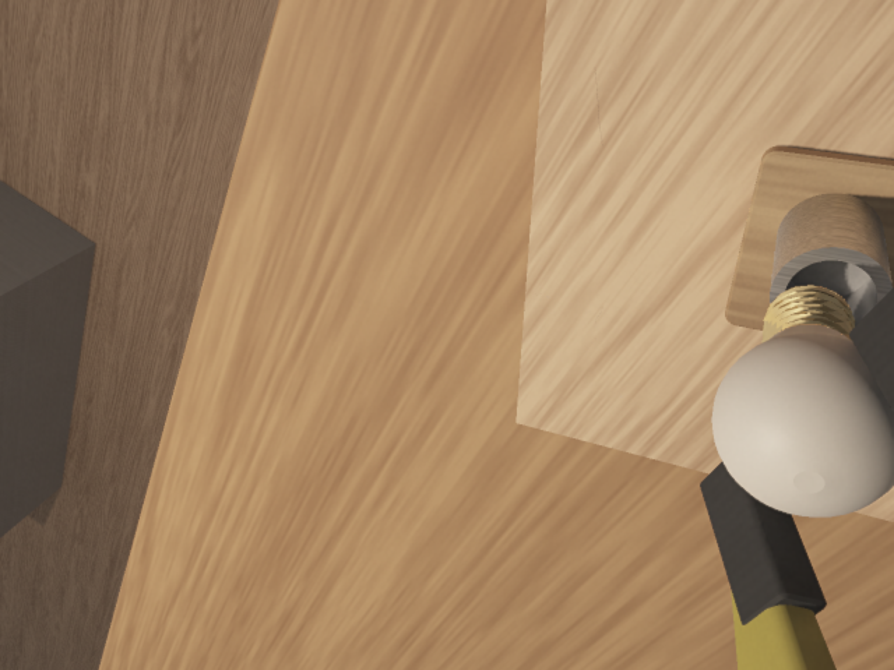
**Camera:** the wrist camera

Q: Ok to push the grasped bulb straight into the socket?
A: No. Shift the grasped bulb 3.3 mm to the right and 0.8 mm away from the viewer. Then slide it straight in.
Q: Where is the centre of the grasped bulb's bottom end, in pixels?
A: (808, 320)
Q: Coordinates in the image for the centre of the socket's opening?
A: (829, 298)
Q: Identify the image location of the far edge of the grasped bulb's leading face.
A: (808, 354)
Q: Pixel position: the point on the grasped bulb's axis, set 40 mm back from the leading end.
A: (808, 470)
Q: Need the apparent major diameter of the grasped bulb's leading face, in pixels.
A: 87 px
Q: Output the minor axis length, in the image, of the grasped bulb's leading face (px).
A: 69 px
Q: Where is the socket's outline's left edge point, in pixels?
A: (784, 298)
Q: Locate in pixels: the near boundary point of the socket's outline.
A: (830, 260)
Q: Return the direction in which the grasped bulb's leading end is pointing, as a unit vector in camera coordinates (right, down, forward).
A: [0.37, -0.50, 0.79]
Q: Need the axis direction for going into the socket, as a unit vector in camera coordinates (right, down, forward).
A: [0.38, -0.50, 0.78]
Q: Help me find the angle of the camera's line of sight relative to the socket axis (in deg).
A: 28°
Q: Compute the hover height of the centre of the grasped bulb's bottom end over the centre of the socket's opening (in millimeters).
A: 9.6 mm
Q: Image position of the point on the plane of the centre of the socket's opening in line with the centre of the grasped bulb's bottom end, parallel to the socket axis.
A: (809, 294)
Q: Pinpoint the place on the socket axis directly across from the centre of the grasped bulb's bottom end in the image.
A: (829, 324)
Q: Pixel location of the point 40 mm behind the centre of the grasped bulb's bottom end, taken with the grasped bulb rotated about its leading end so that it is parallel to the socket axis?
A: (803, 470)
